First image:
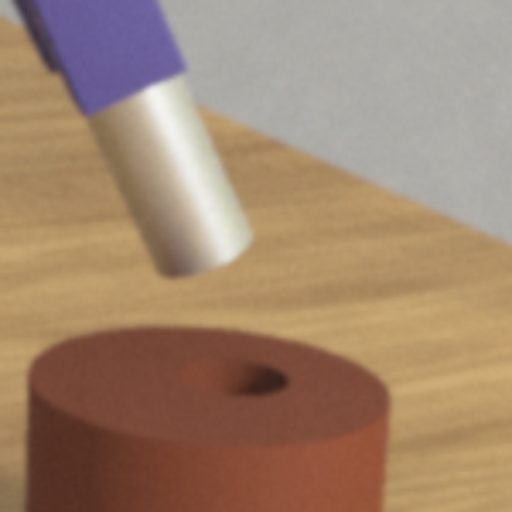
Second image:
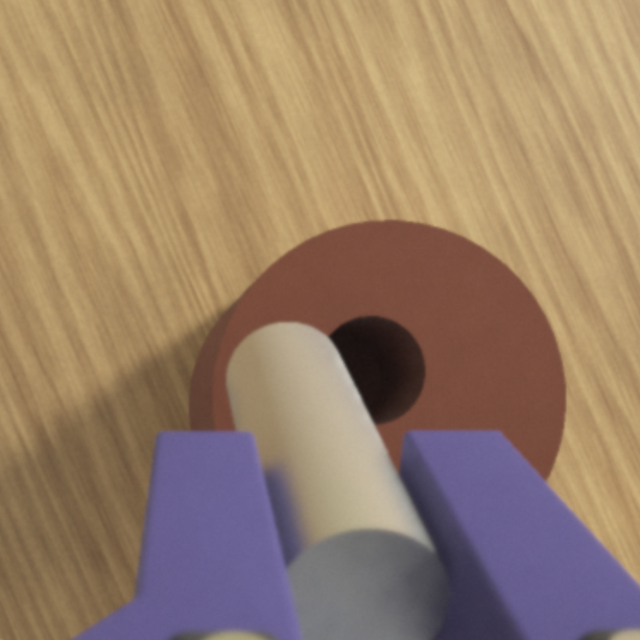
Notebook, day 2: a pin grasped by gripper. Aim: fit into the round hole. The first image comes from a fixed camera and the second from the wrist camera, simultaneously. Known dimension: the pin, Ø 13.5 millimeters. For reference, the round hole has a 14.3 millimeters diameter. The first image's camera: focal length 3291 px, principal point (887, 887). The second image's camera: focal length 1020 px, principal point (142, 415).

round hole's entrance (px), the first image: (234, 377)
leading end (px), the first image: (204, 253)
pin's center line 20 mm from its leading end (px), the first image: (141, 116)
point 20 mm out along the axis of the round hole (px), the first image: (242, 229)
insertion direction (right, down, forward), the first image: [-0.14, 0.88, 0.45]
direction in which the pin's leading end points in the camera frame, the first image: [0.29, 0.78, 0.56]
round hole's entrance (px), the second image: (371, 370)
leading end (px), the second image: (284, 376)
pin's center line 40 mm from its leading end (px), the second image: (349, 568)
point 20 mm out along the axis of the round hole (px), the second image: (419, 358)
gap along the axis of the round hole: 12 mm
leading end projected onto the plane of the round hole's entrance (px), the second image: (267, 382)
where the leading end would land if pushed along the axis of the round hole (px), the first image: (200, 343)
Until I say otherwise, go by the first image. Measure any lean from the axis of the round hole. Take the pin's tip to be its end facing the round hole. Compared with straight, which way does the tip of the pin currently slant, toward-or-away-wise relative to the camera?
Away from the camera
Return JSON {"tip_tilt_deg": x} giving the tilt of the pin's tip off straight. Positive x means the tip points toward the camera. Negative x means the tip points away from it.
{"tip_tilt_deg": -4.8}
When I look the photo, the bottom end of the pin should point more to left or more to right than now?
left
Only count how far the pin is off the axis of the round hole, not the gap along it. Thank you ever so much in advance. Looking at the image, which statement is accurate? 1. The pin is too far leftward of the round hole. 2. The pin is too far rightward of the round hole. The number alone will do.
1
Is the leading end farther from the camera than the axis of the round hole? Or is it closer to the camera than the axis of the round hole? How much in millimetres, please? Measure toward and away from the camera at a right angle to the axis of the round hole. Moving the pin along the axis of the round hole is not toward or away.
farther, 13 mm
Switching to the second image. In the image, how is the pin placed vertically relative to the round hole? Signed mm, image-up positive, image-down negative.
-2 mm
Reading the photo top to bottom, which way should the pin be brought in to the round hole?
Toward the top
